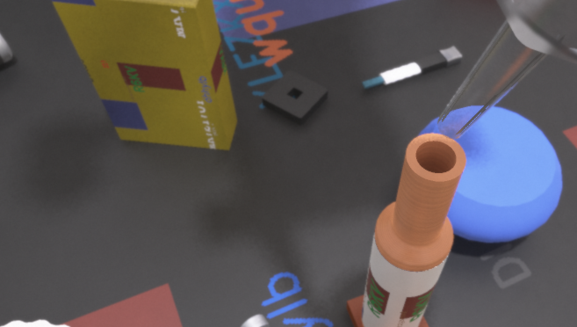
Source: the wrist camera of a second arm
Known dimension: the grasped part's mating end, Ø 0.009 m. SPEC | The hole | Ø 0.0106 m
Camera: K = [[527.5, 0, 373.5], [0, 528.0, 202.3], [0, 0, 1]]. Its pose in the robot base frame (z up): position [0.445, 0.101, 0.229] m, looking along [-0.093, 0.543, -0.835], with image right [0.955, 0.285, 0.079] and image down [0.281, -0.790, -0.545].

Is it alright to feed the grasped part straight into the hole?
No. Tilt the grasped part's upper end 9.9° left and 20.1° farther from the camera, pivoting on its tip. Move the grasped part 1.5 mm left and 1.1 mm closer to the camera. Then slide it straight in.

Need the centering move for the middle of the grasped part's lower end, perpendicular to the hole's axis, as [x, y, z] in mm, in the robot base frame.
[-1.5, -1.1, 0.0]

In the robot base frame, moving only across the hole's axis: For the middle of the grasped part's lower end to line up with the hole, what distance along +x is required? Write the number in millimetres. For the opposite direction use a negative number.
-1.5

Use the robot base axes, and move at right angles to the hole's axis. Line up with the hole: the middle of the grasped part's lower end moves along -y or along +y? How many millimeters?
-y, 1.1 mm

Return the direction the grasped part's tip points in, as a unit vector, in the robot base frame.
[-0.17, 0.34, -0.92]
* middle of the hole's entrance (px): (436, 156)
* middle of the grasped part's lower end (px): (451, 124)
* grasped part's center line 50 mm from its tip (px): (547, 12)
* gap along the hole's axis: 11.8 mm
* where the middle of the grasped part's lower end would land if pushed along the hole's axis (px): (442, 155)
